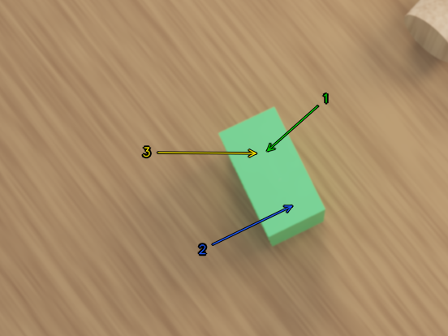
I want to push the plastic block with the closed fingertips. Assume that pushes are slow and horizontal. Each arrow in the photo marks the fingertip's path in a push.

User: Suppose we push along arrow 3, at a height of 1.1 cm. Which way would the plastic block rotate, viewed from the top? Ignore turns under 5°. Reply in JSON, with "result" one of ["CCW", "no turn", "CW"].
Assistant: {"result": "CW"}
